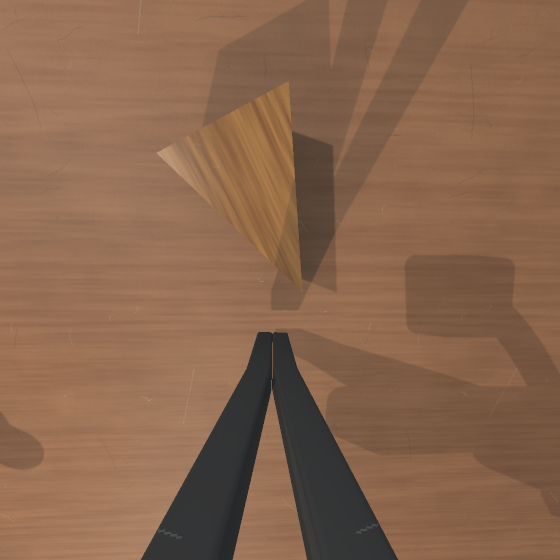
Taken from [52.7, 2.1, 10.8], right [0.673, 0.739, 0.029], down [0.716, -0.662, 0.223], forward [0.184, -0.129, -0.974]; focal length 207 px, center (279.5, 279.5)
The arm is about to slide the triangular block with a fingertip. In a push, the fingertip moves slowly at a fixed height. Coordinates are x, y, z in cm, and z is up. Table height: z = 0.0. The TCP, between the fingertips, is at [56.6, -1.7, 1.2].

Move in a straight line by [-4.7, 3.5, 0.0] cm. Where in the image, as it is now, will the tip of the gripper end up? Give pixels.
[258, 224]

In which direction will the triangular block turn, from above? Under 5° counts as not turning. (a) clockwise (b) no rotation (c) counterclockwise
c
